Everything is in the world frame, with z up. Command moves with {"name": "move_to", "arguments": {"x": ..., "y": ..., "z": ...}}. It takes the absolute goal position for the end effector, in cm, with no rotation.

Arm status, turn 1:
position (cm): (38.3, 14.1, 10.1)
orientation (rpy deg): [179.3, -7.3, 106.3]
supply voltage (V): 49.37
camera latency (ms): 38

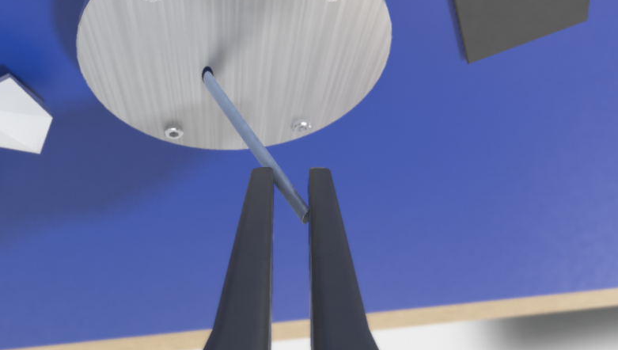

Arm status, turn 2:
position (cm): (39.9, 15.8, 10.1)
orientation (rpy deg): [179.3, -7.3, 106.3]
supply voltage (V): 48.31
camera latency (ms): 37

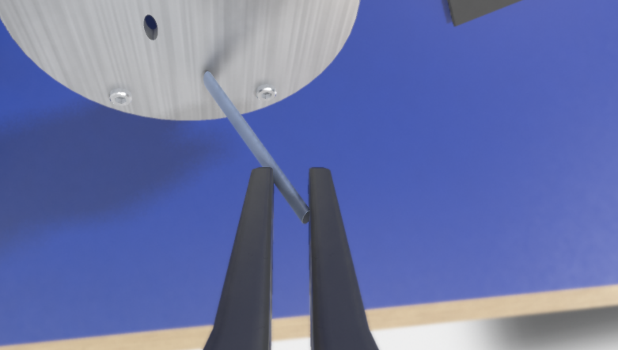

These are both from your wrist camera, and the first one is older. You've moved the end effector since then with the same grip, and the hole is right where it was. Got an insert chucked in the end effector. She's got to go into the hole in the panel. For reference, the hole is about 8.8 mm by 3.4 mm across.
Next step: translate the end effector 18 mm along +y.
{"name": "move_to", "arguments": {"x": 39.9, "y": 17.6, "z": 10.1}}
